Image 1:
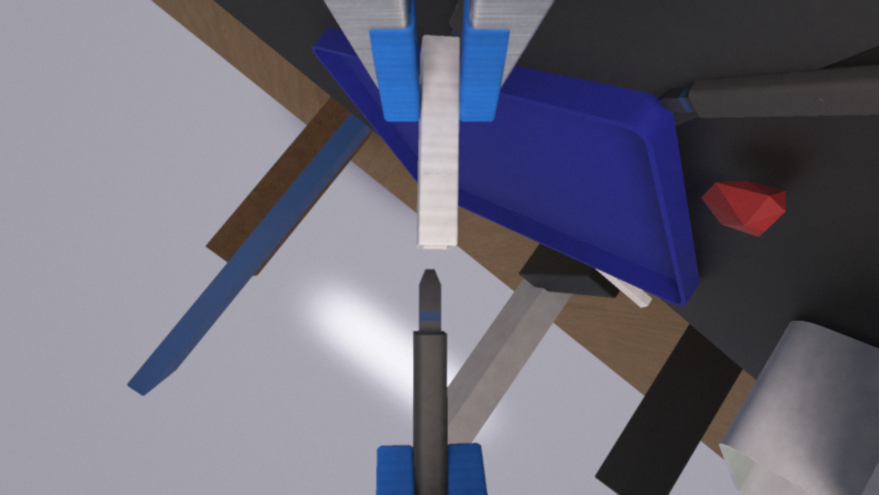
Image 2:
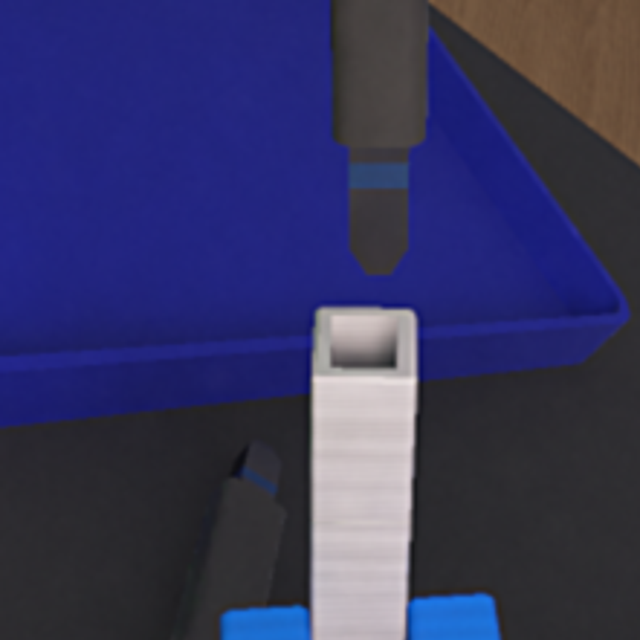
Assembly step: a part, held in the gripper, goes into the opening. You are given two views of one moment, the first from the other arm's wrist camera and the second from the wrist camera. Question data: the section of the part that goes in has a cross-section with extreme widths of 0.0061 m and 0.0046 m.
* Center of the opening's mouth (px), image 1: (436, 247)
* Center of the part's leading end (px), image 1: (429, 269)
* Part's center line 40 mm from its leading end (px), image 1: (429, 452)
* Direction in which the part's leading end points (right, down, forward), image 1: [0.00, -1.00, 0.07]
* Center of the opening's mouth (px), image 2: (364, 341)
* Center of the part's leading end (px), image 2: (378, 265)
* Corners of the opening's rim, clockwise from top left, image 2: (332, 315), (398, 316), (398, 369), (329, 368)
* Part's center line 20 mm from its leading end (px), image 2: (379, 41)
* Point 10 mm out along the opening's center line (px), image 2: (367, 238)
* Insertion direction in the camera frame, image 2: [-0.02, 0.84, 0.54]
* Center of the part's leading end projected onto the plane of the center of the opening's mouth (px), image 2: (377, 311)
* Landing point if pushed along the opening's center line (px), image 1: (430, 249)
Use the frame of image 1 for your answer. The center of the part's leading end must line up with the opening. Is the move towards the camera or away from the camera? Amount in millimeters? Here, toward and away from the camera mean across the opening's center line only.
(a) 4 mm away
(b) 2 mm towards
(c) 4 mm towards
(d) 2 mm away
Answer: c
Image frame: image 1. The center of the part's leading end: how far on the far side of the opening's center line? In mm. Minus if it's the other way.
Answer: +4
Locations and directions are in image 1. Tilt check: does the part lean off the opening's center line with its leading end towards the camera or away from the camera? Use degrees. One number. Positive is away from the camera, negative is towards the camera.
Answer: -2
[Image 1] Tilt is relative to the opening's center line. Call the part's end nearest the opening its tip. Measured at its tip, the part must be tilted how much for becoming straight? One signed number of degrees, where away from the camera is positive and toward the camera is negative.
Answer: +2°
